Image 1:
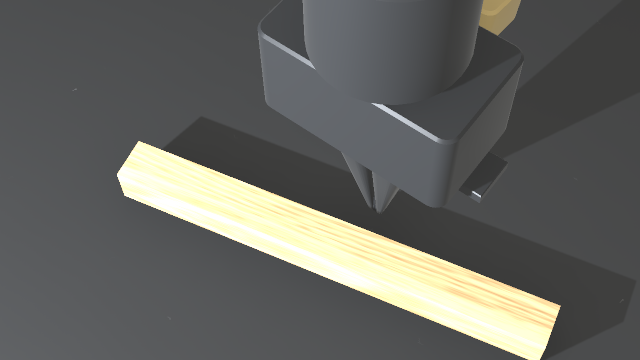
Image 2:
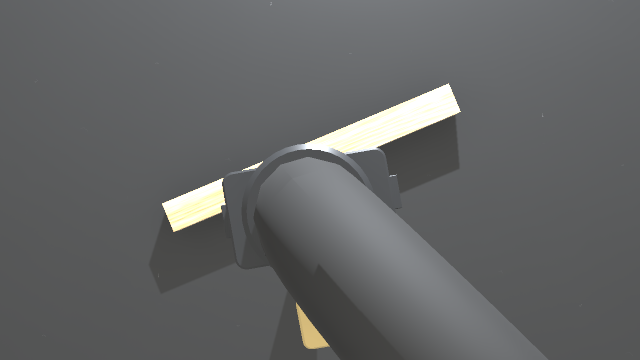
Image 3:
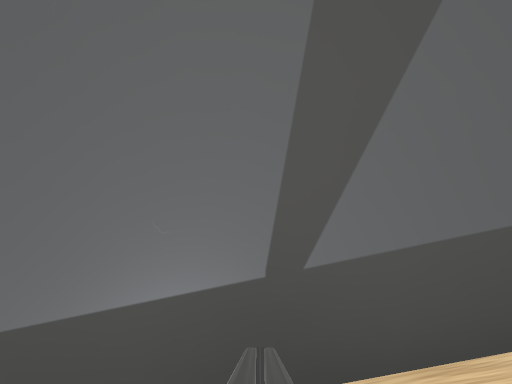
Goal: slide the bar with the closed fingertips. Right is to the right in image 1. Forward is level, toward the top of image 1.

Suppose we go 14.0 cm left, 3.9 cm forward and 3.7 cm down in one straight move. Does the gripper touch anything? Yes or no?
Yes
